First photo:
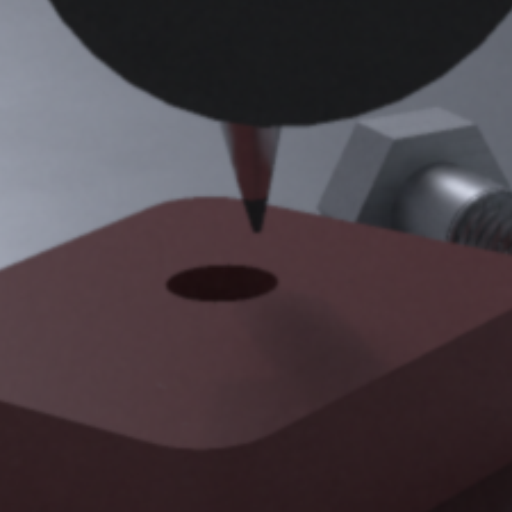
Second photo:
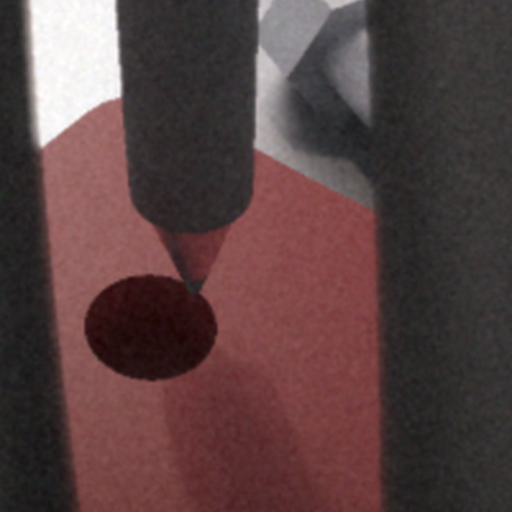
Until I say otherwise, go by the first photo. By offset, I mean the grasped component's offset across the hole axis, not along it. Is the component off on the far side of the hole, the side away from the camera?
Yes

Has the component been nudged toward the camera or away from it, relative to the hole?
Away from it

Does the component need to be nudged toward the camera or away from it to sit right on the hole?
Toward it

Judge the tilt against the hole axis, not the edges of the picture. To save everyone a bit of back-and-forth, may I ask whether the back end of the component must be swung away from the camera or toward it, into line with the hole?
Toward

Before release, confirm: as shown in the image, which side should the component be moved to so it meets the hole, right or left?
Left
